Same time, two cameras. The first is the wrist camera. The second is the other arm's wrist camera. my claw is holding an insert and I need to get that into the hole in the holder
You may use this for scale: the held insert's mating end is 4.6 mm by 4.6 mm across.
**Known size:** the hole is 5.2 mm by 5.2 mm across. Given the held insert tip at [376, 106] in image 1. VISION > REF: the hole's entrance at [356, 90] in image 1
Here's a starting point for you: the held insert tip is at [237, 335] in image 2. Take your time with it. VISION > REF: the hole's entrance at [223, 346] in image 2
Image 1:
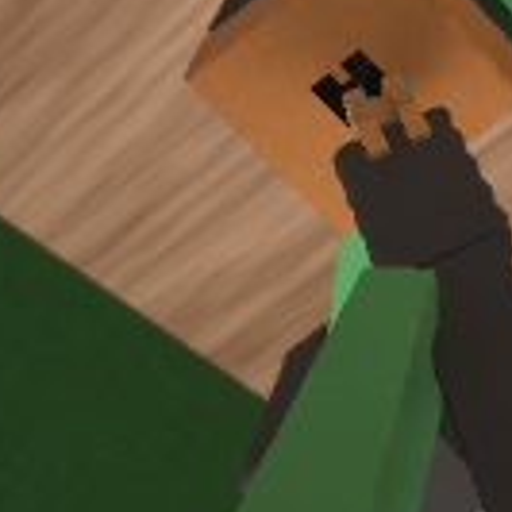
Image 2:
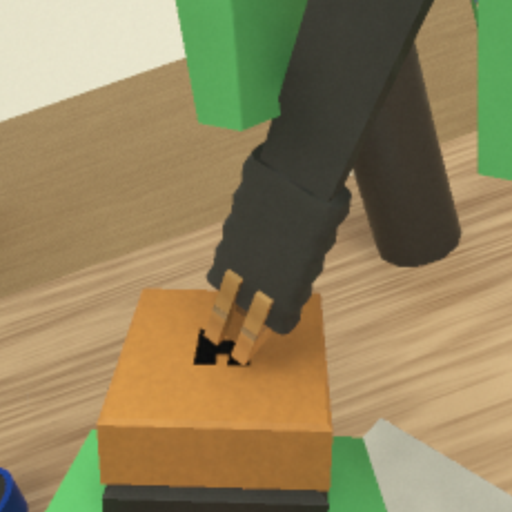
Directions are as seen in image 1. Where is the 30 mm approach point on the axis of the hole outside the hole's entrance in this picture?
[281, 384]

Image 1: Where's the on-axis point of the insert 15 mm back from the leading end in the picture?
[432, 224]

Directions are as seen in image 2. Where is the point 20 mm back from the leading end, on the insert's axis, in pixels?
[301, 171]

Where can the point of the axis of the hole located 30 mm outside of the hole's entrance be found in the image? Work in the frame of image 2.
[221, 34]

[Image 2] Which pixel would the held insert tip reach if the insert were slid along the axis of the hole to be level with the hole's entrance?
[237, 356]

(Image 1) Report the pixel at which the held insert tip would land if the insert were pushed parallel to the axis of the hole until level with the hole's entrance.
[379, 90]

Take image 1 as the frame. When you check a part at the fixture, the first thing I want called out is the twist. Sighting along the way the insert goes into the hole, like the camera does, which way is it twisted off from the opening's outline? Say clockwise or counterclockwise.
clockwise

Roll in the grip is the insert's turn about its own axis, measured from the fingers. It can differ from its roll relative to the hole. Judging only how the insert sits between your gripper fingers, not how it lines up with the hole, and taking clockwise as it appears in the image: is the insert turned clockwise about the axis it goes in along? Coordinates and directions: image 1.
No

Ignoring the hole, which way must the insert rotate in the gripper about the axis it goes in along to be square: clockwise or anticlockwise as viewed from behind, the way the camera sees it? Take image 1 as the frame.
clockwise

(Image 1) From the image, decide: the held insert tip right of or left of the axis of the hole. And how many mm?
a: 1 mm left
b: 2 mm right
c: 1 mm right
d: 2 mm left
b

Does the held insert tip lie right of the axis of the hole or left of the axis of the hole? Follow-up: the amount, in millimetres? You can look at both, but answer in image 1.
2 mm right

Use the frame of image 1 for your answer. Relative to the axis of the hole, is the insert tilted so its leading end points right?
no

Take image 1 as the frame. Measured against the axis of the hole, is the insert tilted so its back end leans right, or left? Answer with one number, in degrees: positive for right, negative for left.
+21

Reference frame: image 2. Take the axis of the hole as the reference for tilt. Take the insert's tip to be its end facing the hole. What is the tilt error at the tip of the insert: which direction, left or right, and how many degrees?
Left, 14°

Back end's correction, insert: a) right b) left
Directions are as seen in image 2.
b
